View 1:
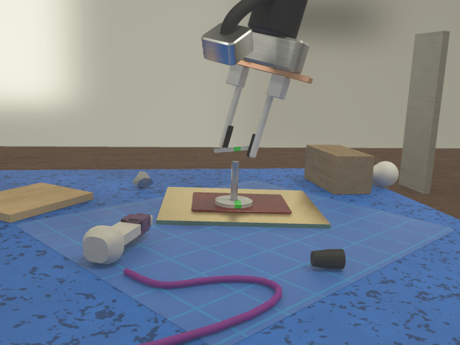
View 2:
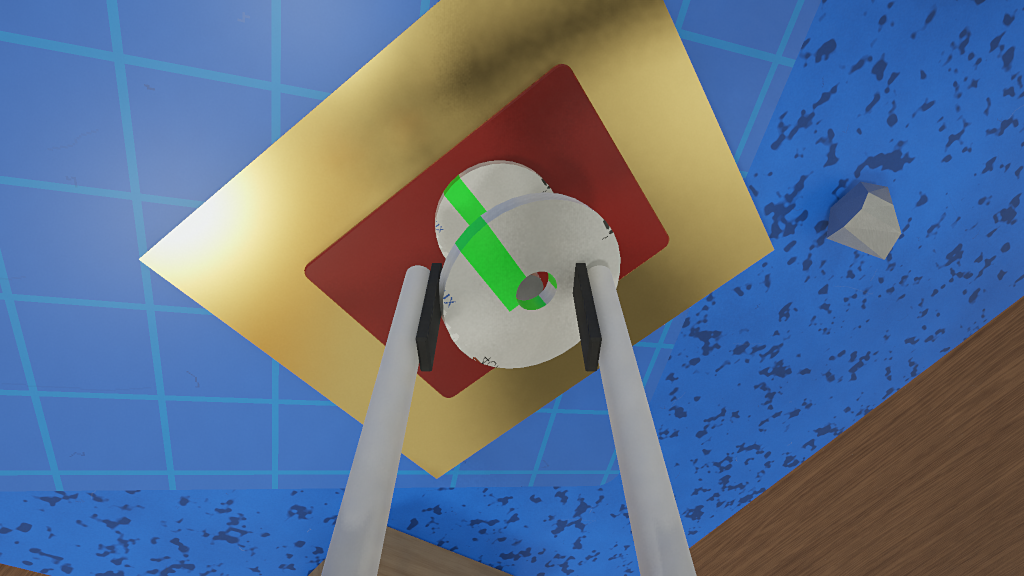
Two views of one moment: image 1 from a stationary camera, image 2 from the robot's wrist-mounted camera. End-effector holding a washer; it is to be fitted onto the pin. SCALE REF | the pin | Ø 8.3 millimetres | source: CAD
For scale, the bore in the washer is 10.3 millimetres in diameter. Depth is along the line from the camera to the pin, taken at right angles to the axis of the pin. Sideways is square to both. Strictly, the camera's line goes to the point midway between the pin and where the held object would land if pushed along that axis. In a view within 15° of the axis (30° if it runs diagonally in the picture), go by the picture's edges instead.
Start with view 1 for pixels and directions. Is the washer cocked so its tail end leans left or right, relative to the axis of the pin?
Left

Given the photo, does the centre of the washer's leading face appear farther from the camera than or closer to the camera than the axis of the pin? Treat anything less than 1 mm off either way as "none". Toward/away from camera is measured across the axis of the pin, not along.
Closer

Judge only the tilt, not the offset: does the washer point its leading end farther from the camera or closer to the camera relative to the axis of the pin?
Closer
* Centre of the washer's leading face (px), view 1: (233, 151)
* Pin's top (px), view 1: (235, 161)
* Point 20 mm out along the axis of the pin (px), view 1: (236, 144)
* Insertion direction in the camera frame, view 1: [-0.04, 0.98, 0.19]
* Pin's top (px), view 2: (528, 288)
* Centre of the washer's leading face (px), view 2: (528, 281)
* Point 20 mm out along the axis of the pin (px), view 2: (547, 328)
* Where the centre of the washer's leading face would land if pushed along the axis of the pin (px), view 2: (517, 257)
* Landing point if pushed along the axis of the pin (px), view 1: (233, 162)

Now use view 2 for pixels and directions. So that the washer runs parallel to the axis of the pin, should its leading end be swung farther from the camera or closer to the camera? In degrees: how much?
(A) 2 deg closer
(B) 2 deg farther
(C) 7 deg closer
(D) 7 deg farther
D

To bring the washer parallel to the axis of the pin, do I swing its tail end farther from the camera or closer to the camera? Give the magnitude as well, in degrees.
Closer, 7 deg
